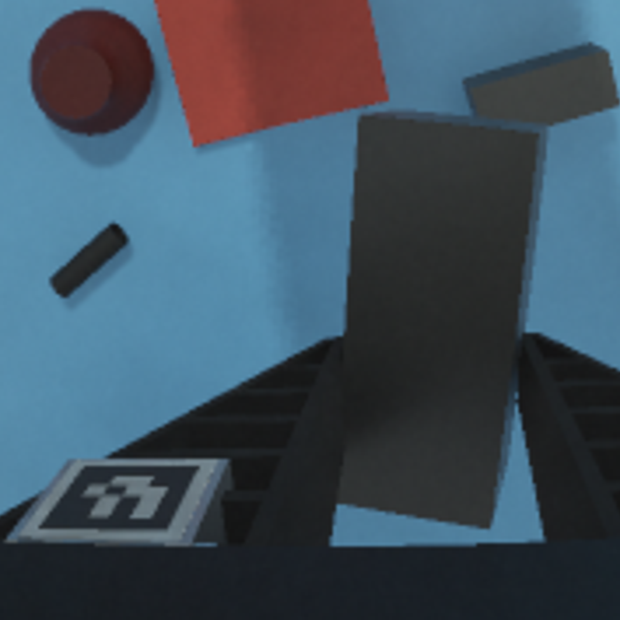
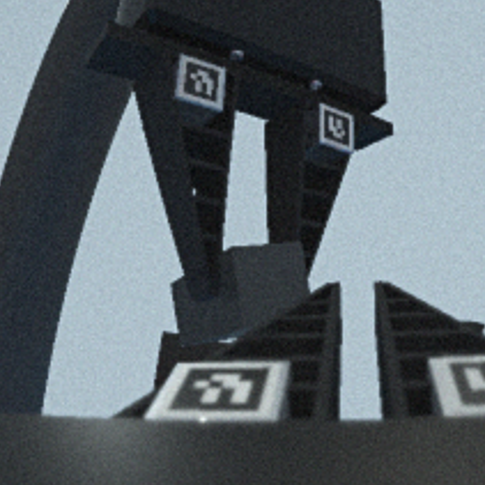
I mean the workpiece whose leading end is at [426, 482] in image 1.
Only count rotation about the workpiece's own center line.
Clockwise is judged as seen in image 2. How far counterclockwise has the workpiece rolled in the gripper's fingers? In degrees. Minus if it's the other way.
11

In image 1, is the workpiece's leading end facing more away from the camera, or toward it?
Away

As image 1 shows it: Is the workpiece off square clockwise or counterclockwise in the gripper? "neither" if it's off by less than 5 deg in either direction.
Clockwise
